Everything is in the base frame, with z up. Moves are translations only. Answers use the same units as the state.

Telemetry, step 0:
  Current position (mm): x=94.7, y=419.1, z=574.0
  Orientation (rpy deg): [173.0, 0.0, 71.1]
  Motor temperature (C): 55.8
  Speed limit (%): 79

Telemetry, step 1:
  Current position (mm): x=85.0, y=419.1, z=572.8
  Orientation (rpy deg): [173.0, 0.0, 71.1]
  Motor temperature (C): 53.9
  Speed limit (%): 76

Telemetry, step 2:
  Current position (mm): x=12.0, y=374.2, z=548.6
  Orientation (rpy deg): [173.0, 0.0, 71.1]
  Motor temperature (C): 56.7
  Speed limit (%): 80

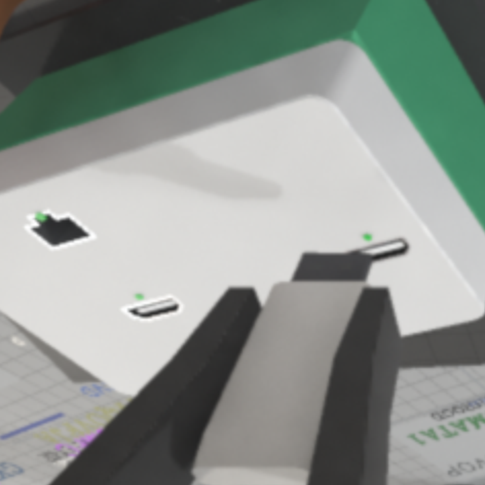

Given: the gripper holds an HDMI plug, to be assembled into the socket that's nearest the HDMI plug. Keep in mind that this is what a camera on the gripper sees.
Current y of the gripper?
374.2 mm
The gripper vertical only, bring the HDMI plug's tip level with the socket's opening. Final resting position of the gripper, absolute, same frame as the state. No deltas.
x=12.0, y=374.2, z=538.0
